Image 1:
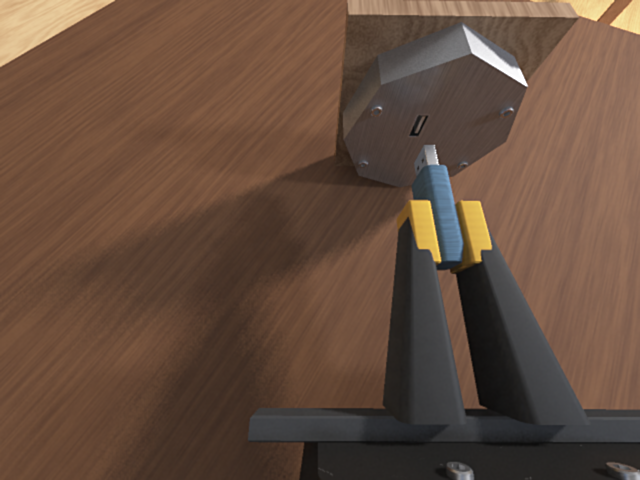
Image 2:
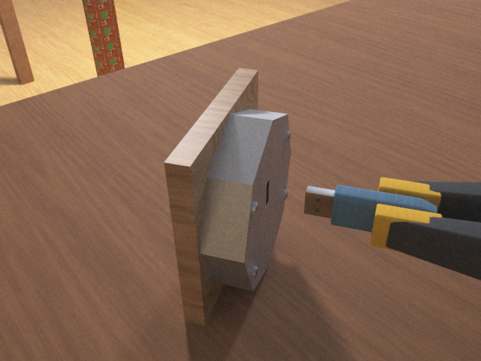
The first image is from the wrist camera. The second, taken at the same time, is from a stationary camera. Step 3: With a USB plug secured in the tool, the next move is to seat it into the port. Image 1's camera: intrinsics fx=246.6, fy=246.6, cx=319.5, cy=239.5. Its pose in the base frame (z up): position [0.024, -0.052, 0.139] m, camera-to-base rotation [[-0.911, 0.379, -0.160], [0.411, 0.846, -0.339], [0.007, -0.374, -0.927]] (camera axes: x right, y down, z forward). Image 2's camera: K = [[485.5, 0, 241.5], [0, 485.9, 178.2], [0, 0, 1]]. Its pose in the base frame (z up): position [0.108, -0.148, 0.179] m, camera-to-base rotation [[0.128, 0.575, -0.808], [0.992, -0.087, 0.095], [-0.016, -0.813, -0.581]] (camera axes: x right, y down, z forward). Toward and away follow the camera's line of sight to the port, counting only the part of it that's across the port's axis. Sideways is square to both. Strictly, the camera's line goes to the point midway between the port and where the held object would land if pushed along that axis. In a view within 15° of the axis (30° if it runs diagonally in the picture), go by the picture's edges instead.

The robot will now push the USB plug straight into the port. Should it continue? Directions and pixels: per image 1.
Yes. It's lined up and straight, so guide it straight in.
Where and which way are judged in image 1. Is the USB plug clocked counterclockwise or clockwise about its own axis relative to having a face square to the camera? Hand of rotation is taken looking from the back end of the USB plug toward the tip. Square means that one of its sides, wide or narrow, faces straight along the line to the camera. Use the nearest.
clockwise
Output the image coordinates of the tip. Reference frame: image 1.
(423, 154)
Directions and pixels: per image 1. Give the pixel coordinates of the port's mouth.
(418, 126)
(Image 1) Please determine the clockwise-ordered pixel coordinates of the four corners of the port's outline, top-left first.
(418, 115), (428, 115), (418, 136), (408, 136)
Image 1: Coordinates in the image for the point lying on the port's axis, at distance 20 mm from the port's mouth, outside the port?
(424, 160)
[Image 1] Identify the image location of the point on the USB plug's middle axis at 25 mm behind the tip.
(432, 203)
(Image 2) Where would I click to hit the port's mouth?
(267, 193)
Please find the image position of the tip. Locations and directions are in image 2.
(305, 199)
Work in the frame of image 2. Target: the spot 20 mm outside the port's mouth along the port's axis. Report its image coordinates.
(313, 201)
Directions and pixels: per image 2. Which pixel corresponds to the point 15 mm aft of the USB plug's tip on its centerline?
(340, 205)
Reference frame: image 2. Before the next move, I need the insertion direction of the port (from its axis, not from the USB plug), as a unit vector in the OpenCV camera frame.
[-0.95, -0.16, 0.25]
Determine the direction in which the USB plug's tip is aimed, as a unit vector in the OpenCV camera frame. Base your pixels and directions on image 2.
[-0.95, -0.16, 0.25]
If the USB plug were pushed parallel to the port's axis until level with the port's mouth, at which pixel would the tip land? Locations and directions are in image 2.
(267, 193)
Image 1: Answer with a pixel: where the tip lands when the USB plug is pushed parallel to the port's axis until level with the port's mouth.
(418, 126)
